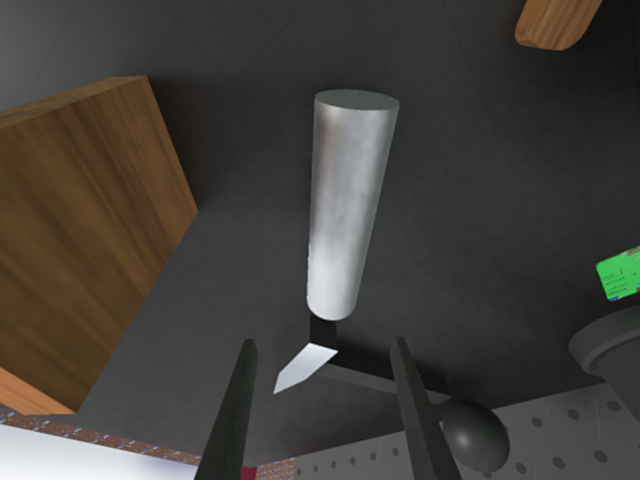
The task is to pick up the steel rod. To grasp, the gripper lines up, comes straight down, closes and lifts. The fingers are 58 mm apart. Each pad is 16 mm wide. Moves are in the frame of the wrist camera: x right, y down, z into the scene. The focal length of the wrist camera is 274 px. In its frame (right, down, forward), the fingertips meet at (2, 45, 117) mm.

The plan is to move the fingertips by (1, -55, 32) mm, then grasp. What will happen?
It's held firmly, and lifts cleanly.
